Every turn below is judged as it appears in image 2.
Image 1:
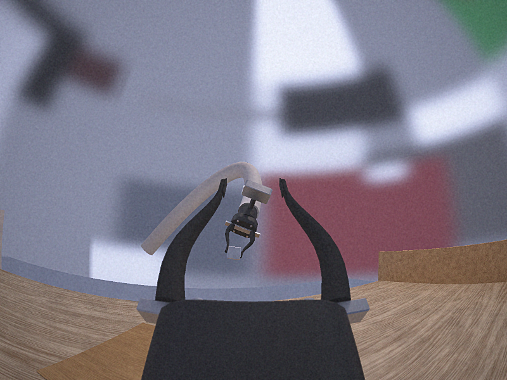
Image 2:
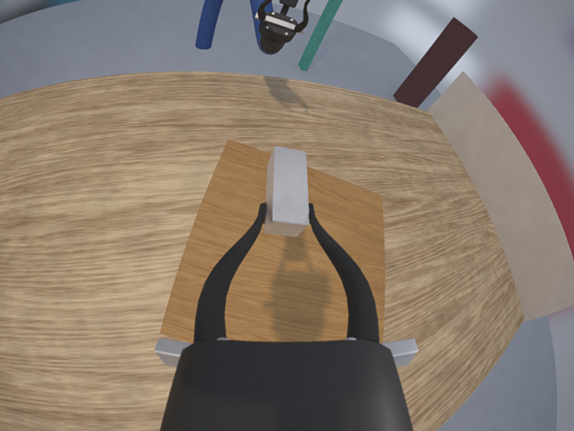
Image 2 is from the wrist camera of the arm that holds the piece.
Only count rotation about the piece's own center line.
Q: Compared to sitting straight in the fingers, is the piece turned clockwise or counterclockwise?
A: Clockwise

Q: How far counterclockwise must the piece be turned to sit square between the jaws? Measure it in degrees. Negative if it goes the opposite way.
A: 16.3
